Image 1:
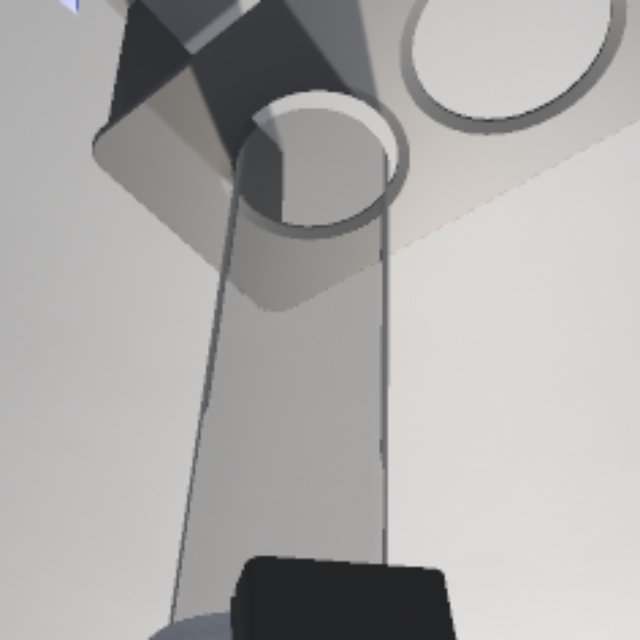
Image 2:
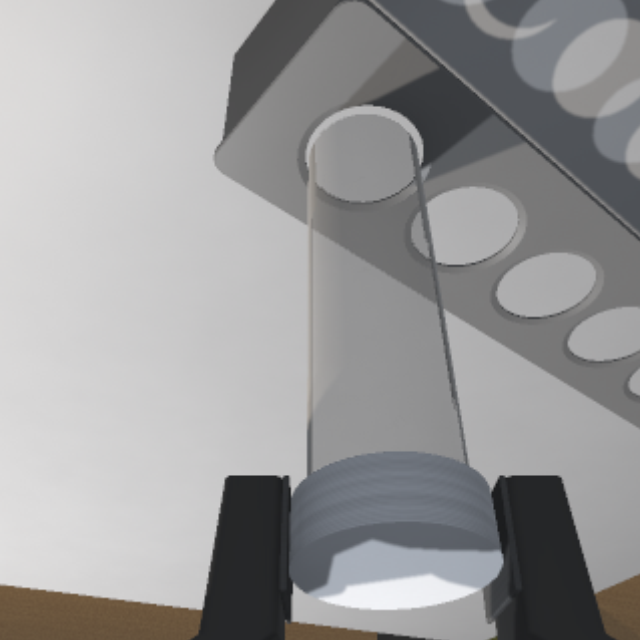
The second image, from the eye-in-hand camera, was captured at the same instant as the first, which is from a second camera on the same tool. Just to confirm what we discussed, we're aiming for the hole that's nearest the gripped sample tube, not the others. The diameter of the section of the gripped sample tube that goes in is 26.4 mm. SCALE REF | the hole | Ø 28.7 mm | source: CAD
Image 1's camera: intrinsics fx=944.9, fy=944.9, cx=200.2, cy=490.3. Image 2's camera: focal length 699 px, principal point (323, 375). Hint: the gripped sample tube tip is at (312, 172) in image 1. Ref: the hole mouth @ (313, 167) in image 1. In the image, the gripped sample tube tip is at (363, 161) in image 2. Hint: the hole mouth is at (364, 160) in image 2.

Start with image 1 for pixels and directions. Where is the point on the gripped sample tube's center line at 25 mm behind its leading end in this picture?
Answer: (304, 273)
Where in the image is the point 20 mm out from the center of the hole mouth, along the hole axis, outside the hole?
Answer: (314, 248)
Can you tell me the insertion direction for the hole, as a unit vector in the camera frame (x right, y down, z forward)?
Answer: [0.06, -0.84, 0.54]
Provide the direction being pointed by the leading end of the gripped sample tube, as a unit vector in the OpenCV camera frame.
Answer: [0.11, -0.83, 0.55]
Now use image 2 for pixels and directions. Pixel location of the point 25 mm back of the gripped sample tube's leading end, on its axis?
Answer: (368, 228)
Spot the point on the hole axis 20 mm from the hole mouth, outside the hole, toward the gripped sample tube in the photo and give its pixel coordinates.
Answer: (367, 216)
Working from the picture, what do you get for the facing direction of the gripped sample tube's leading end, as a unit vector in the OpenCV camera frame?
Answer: [-0.01, -0.78, 0.63]
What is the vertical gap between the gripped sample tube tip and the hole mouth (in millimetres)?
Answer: 1 mm
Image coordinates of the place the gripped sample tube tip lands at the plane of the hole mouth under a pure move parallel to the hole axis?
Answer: (363, 159)
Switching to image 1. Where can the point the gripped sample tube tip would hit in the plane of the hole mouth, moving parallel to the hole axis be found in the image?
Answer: (311, 169)
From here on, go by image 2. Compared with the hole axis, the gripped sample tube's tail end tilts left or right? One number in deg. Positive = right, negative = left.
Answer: 1
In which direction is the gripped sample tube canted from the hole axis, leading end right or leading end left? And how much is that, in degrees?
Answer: left, 1 degree
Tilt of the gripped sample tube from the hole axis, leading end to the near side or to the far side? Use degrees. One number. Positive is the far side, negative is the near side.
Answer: 3
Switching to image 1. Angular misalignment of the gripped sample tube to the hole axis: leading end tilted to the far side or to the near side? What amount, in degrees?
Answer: far side, 1 degree
